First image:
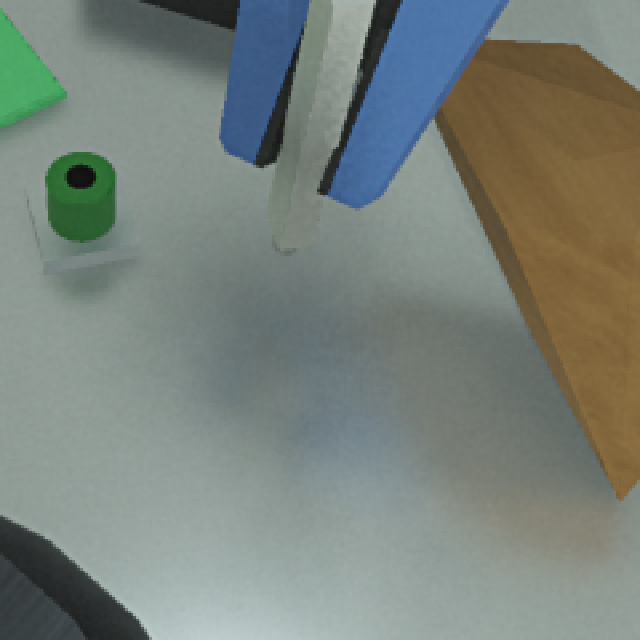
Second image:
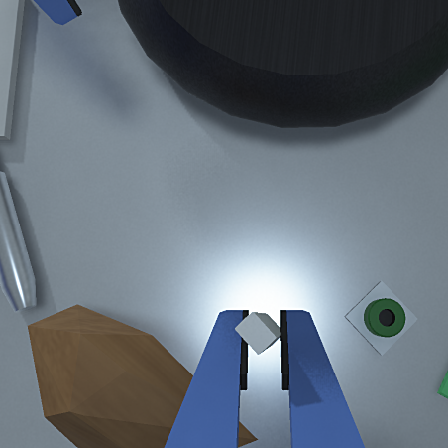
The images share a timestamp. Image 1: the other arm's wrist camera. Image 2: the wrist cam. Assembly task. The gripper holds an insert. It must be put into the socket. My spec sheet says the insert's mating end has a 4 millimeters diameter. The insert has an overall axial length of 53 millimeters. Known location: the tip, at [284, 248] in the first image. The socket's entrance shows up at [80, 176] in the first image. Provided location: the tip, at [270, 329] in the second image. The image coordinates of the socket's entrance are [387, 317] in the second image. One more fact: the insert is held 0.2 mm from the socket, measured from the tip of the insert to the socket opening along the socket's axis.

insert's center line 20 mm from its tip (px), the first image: [305, 160]
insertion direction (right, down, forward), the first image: [0.05, 0.52, 0.85]
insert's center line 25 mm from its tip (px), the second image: [264, 330]
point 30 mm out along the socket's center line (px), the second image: [408, 317]
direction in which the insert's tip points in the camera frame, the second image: [0.06, 0.23, 0.97]
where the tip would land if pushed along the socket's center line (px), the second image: [270, 329]
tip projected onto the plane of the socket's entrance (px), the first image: [284, 249]

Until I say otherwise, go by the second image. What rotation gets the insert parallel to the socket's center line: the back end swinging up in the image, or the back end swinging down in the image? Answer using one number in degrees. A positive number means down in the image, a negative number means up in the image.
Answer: 0

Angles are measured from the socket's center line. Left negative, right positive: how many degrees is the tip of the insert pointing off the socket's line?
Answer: 4°

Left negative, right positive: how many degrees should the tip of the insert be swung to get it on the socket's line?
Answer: -4°

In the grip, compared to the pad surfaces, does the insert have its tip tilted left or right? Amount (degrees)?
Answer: 4° right

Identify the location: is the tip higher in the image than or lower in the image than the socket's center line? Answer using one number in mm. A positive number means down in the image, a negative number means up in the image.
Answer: +3.0

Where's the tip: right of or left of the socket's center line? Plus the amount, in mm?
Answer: 31.3 mm left

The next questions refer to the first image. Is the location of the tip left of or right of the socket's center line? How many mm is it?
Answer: 29.2 mm right

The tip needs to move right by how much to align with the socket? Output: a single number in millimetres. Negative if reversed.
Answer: -29.2
